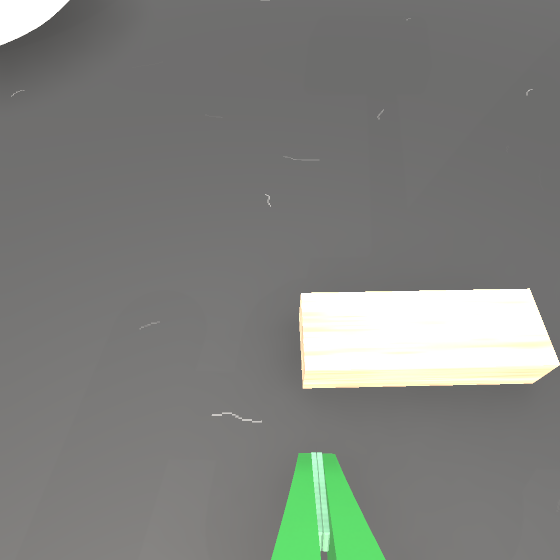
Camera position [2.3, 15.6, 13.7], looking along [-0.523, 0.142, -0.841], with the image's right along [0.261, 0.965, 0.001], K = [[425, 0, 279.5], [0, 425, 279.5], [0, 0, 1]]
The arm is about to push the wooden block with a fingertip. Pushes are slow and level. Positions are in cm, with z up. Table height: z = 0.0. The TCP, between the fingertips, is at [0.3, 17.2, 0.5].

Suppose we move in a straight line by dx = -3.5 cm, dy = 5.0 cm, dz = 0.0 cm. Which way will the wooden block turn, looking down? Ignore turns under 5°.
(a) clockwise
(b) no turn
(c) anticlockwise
a
